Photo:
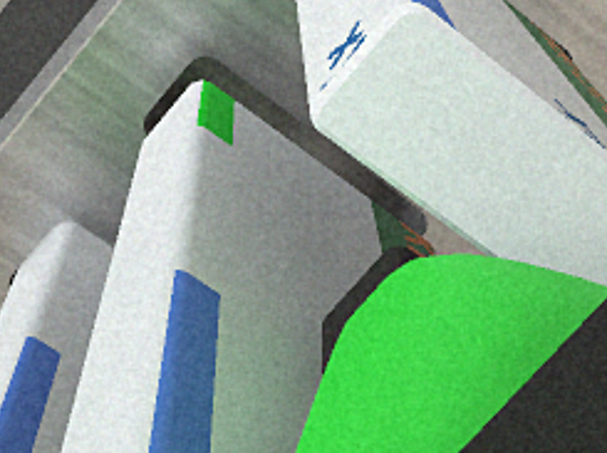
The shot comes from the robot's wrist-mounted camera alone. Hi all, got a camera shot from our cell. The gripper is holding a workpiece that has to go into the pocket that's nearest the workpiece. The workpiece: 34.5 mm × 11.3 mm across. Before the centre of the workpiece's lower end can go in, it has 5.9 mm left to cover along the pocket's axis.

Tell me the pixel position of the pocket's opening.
[289, 175]
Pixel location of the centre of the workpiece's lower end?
[291, 199]
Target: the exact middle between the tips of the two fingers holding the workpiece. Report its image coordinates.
[316, 412]
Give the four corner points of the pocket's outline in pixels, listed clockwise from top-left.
[201, 48], [435, 221], [370, 293], [135, 127]
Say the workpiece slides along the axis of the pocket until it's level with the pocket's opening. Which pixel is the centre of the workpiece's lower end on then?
[289, 175]
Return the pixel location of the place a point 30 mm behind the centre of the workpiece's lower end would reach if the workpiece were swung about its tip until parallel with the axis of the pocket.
[302, 375]
